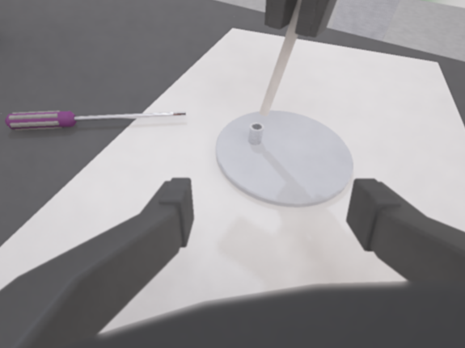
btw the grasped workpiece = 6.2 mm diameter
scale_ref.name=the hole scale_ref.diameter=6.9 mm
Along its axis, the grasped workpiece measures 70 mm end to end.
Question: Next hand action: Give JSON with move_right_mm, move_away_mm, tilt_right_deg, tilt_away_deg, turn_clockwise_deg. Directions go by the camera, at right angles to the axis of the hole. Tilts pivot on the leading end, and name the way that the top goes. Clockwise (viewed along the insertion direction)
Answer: {"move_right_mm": -3.0, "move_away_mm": -2.2, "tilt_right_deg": -9, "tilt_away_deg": -4, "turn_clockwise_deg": 0}
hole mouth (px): [256, 126]
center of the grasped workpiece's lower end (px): [263, 113]
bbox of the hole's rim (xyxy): [251, 123, 261, 129]
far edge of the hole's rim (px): [257, 123]
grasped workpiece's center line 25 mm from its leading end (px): [276, 77]
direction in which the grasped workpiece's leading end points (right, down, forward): [-0.20, 0.70, 0.68]
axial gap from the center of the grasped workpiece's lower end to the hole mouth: 0.0096 m
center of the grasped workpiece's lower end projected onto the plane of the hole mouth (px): [261, 125]
